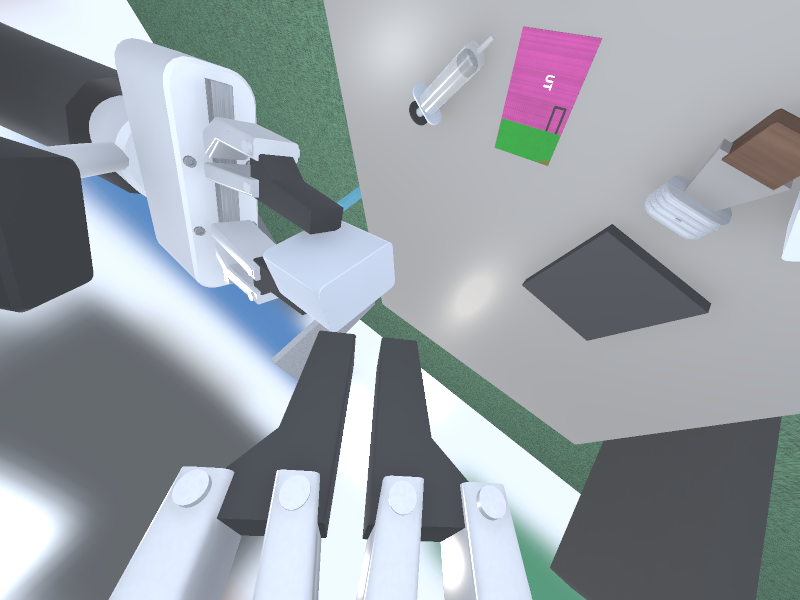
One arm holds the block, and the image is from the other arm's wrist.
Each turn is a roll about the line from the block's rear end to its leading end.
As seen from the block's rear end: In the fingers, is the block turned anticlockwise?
No
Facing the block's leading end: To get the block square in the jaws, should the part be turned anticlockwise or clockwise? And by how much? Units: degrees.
Clockwise, 20°
